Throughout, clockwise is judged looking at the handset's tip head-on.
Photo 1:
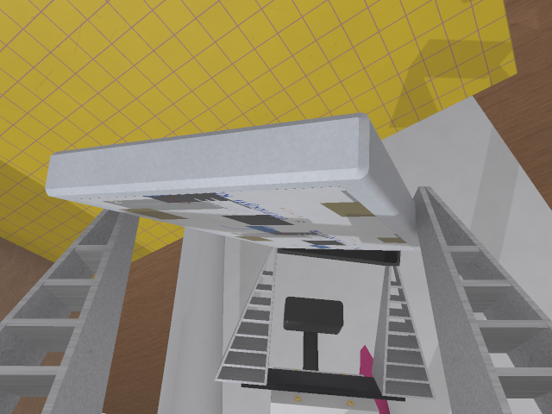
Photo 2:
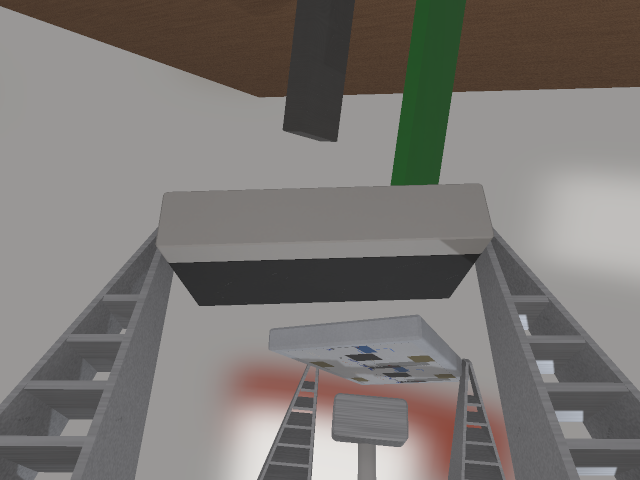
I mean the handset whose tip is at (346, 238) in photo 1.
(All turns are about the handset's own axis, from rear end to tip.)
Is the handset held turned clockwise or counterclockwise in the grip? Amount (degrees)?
Counterclockwise, 4 deg
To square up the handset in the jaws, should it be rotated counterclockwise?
No
